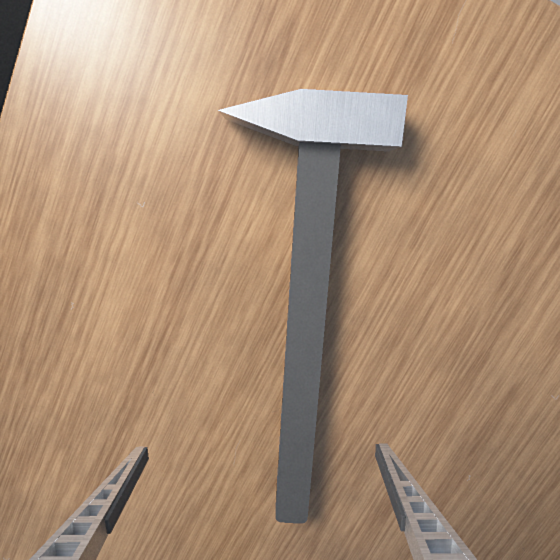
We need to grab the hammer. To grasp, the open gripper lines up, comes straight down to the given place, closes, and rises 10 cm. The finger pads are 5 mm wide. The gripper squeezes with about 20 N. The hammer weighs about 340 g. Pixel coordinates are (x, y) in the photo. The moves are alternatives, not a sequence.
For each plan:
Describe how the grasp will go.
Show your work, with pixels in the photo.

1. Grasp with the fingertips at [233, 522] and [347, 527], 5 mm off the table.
Way in: clear.
Between the pads: nothing. They close 11 mm to the side of it.
Answer: The fingers miss it, and close on air.

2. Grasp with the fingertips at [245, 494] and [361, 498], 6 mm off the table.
Way in: clear.
The fingers overlap it by 11 mm from their tips.
Width at the pads: 20 mm
Once gripped, the pads press on it head-on.
Weight: about 340 g
Center of mass: [323, 159], 215 mm horizontally from the middle of where it's gripped
That's more twist than the pads can resist.
Answer: It swings in the fingers, since they grip too far from its center of mass.
